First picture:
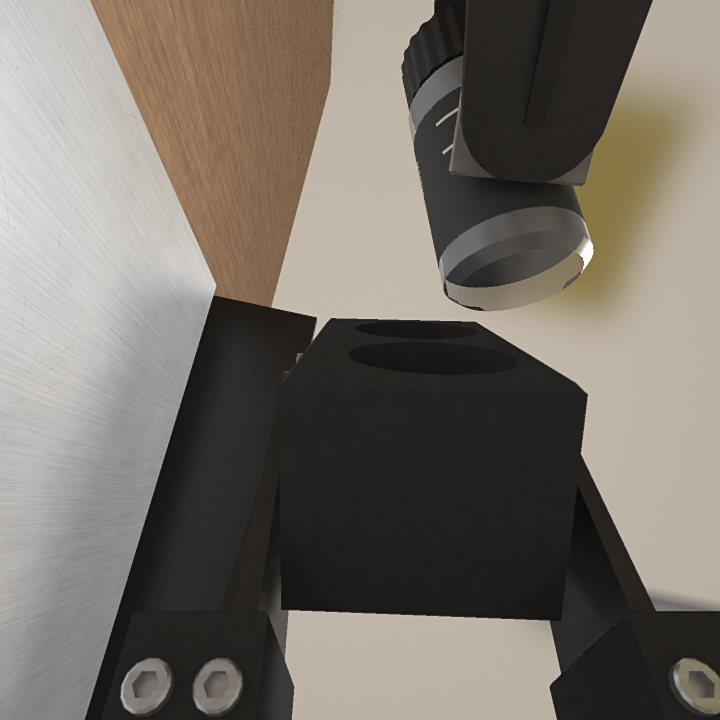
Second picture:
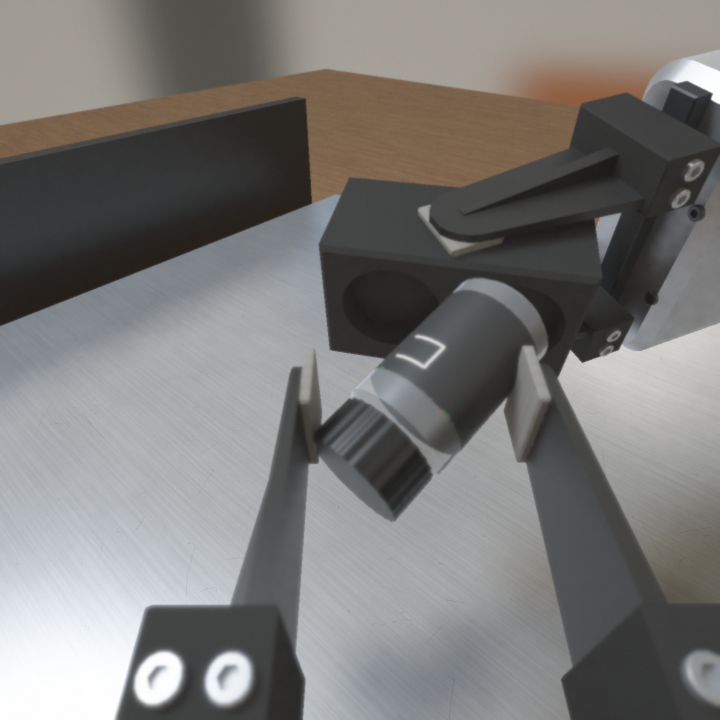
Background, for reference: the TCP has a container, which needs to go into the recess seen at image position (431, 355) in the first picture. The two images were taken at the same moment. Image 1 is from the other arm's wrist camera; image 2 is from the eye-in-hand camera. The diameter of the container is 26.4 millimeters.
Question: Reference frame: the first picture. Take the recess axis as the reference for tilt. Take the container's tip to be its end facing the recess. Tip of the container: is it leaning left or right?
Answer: Right.
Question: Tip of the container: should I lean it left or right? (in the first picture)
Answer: Left.
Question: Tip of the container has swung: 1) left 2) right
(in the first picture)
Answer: 2
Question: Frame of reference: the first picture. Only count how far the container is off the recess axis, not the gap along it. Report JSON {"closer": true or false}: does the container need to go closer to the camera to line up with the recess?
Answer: {"closer": true}
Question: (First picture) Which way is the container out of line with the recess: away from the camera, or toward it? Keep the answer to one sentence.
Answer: It is out of line away from the camera.
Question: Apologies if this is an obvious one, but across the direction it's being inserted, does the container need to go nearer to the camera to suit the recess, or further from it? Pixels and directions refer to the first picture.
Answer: nearer
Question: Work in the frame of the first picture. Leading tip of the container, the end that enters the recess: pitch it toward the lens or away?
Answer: Away
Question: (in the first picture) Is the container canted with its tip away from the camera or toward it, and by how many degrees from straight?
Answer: Tip toward the camera, 29.1°
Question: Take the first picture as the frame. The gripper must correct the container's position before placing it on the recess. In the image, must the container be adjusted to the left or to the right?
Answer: To the left
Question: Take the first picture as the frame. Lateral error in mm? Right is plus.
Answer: 14.2 mm
